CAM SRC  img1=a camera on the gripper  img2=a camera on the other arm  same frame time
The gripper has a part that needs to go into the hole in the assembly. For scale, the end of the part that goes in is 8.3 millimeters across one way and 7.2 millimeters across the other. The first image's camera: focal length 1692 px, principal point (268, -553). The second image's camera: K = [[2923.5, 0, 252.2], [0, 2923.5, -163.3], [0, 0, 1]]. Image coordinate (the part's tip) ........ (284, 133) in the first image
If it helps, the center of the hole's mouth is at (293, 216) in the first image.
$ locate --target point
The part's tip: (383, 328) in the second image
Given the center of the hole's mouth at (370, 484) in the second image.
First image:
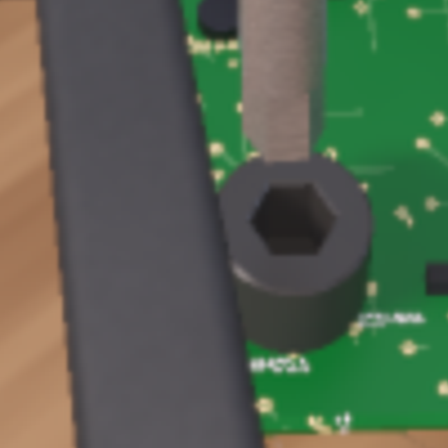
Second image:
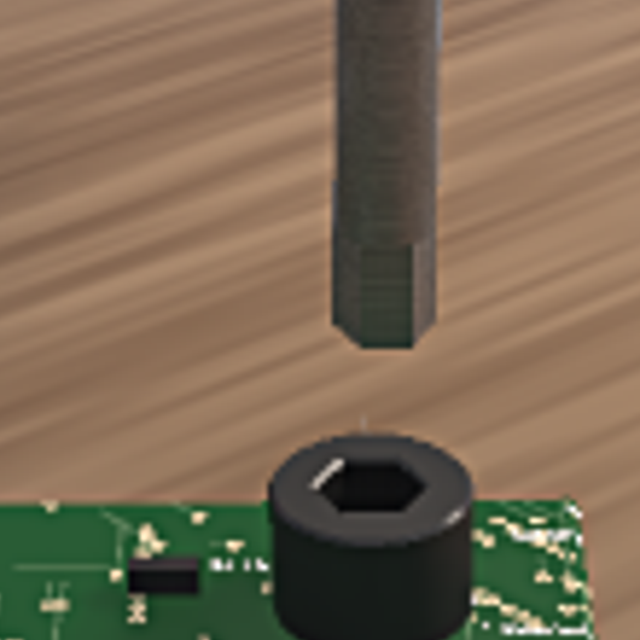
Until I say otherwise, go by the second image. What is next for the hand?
Tilt the part's rear end 3° further from the camera, pivoting on its bottom. Twist it 3° clockwise, as seen from its rear end. Move the part 1 mm to the left. Then slide it straight in.
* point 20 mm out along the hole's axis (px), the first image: (298, 96)
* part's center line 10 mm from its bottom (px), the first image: (283, 64)
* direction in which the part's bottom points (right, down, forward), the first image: [0.01, 0.87, 0.49]
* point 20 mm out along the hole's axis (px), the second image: (366, 267)
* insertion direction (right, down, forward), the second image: [0.03, 0.94, 0.33]
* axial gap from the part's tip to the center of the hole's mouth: 14 mm
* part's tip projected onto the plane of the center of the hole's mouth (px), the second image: (386, 483)
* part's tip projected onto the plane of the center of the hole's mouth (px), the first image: (281, 218)

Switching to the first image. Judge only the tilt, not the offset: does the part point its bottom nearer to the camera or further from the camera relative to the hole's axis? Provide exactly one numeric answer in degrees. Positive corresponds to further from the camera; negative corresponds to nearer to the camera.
-3
